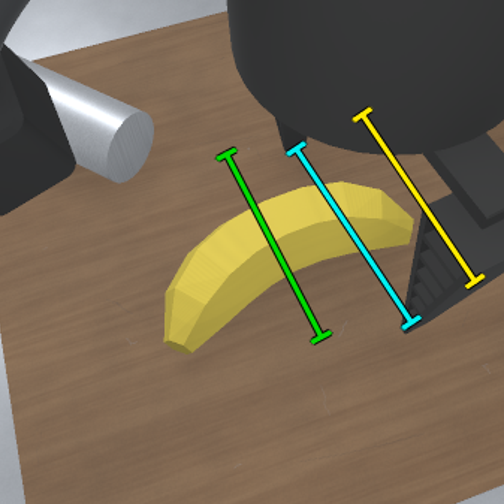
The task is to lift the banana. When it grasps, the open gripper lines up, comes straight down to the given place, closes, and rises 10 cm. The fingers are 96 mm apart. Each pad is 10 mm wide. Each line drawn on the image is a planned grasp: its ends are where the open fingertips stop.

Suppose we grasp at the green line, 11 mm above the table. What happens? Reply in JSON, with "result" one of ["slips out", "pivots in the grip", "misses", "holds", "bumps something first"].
{"result": "holds"}
